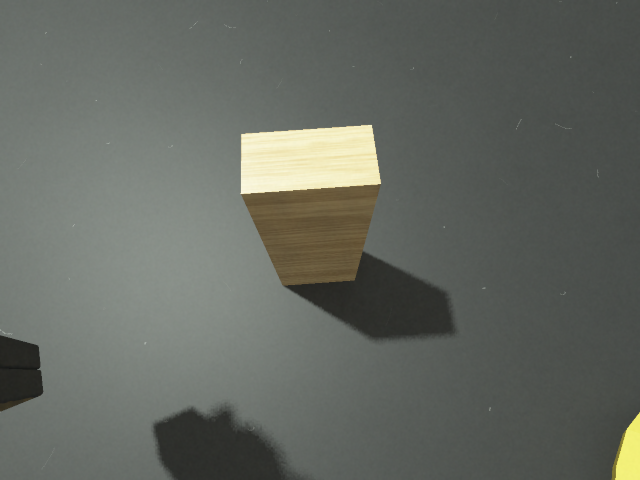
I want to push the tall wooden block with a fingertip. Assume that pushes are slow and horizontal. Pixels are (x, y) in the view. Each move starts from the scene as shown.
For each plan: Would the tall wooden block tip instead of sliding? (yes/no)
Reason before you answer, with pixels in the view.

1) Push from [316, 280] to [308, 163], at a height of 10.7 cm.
Center of mass: [314, 228]
The push is 10.7 cm up, and the edge of the base is 1.2 cm past the center of mass.
Tipping takes table friction over about 0.1, and most tables have more.
Answer: yes

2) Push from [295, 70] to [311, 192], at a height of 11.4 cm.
Center of mass: [314, 228]
The push is 11.4 cm up, and the edge of the base is 1.2 cm past the center of mass.
Tipping takes table friction over about 0.1, and most tables have more.
Answer: yes
